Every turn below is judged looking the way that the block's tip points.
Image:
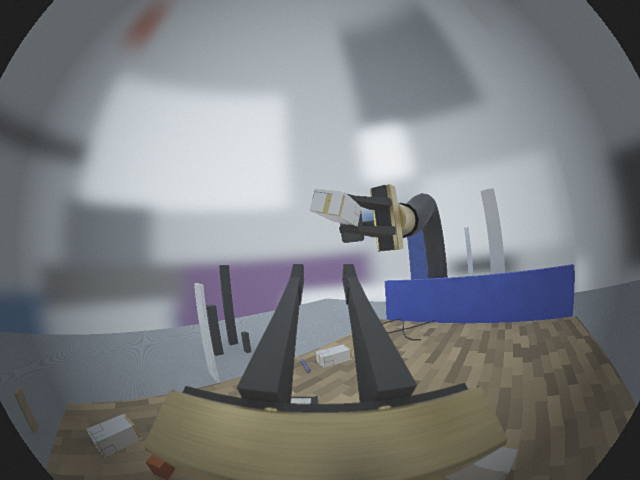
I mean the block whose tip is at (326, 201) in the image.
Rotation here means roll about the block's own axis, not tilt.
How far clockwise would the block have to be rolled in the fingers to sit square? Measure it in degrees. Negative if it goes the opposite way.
19
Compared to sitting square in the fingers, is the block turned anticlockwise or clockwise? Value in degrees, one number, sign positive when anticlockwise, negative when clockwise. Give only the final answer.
19
